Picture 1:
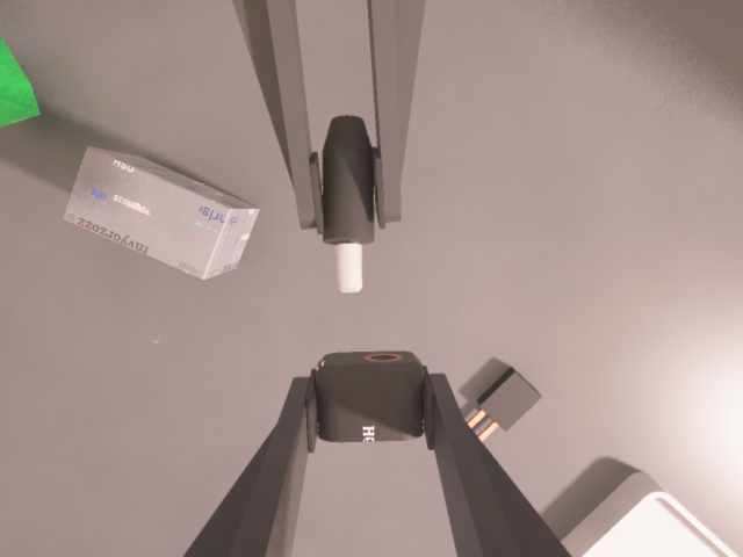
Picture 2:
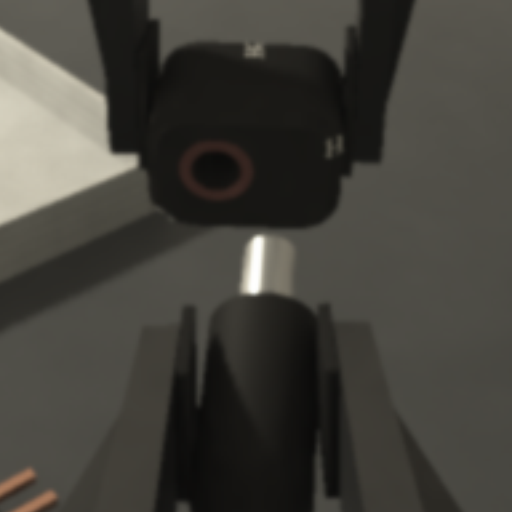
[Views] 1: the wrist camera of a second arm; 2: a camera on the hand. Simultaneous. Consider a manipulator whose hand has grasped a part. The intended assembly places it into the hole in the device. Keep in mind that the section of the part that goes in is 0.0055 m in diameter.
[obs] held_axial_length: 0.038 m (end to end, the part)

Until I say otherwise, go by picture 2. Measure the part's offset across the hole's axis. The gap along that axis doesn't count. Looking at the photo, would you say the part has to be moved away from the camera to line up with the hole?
Yes
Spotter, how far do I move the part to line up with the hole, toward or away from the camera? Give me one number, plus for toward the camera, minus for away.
-2 mm
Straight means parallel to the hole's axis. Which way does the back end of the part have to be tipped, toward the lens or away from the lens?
Toward the lens
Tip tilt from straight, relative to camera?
7° toward the camera.
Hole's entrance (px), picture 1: (383, 357)
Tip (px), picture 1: (349, 291)
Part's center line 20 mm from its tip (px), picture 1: (348, 201)
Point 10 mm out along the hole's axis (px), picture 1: (382, 312)
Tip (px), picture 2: (271, 247)
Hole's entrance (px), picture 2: (216, 170)
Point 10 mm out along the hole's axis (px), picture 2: (208, 224)
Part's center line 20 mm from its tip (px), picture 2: (259, 403)
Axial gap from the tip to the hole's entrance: 15 mm
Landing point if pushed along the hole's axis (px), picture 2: (276, 165)
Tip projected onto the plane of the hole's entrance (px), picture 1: (351, 359)
